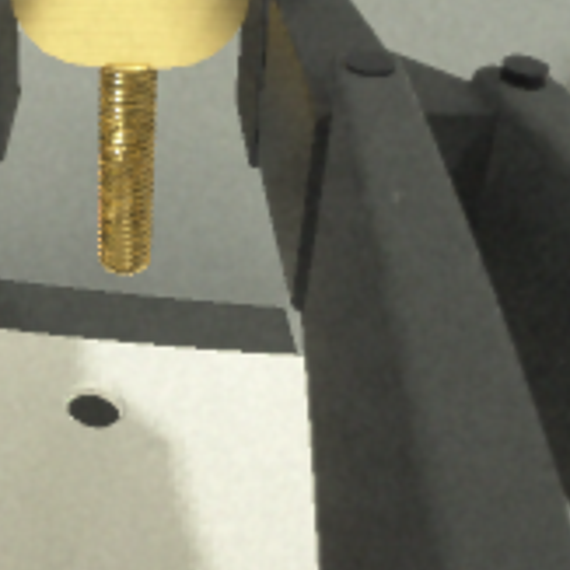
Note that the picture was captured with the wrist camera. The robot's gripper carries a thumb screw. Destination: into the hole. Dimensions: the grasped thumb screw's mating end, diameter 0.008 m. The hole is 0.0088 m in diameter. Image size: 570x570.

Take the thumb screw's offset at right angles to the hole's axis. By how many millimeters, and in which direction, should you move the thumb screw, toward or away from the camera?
5.3 mm toward the camera
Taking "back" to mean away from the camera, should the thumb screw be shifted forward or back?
forward
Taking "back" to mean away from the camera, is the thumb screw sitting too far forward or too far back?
too far back
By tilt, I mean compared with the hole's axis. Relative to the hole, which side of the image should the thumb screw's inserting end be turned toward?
Left
